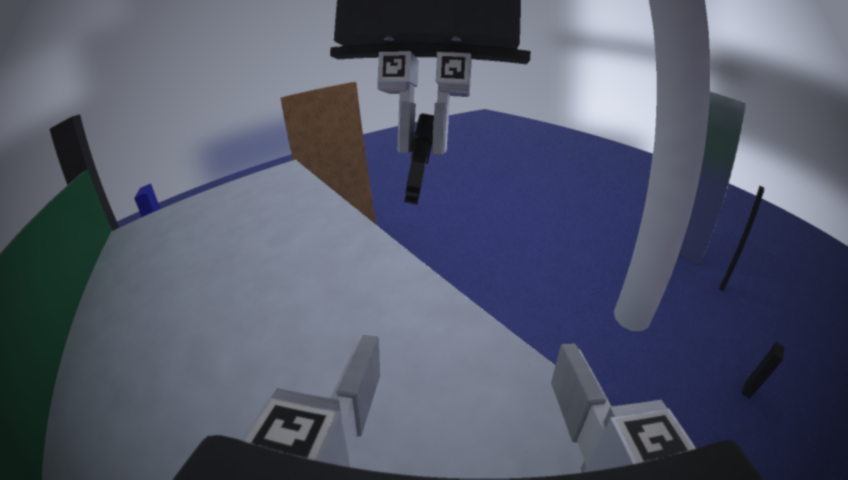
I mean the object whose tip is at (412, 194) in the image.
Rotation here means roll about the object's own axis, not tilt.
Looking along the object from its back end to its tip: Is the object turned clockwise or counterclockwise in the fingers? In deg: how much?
counterclockwise, 11°
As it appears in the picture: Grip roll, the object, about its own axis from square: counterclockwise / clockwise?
clockwise
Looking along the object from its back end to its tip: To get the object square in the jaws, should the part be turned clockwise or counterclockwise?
clockwise
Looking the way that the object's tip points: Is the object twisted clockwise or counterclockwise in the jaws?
counterclockwise
